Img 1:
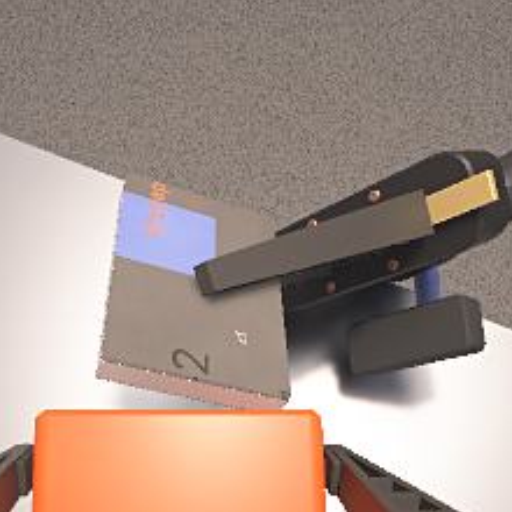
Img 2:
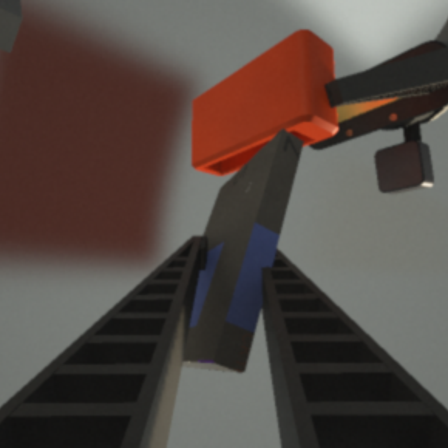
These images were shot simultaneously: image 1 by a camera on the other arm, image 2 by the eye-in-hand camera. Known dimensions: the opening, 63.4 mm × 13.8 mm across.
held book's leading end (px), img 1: (195, 390)
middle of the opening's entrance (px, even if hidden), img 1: (167, 415)
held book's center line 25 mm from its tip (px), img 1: (195, 329)
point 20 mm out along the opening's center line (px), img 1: (167, 349)
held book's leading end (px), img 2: (256, 167)
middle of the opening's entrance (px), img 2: (251, 156)
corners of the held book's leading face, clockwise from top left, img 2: (221, 187), (284, 128), (302, 139), (236, 195)
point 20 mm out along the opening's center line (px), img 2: (252, 195)
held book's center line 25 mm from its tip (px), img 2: (242, 211)
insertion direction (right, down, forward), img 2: [-0.01, -0.99, 0.16]
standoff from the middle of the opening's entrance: 9.0 mm
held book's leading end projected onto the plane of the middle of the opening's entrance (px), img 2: (256, 148)
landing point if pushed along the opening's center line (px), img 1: (195, 419)
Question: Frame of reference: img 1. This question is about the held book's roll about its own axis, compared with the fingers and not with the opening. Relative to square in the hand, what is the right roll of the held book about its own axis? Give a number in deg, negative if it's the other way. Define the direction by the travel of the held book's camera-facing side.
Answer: -27
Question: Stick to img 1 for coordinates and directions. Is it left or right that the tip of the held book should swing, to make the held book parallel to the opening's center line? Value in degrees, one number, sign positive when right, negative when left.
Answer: 1
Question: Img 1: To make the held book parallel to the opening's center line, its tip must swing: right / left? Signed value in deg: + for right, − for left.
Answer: 1
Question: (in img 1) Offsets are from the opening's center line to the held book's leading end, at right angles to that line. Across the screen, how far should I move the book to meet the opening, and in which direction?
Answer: 8.4 mm to the left
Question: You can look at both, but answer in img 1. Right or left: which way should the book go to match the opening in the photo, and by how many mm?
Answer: Left, 8.4 mm
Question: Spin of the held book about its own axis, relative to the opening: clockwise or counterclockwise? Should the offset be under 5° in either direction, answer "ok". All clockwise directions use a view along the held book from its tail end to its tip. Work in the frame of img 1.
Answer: counterclockwise
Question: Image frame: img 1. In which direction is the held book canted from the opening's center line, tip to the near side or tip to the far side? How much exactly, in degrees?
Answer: 24° to the near side
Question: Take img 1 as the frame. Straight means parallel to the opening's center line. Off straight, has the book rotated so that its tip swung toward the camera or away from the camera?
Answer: Toward the camera
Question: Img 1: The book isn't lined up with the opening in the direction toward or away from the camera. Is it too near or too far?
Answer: Too far
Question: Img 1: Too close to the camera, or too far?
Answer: Too far.
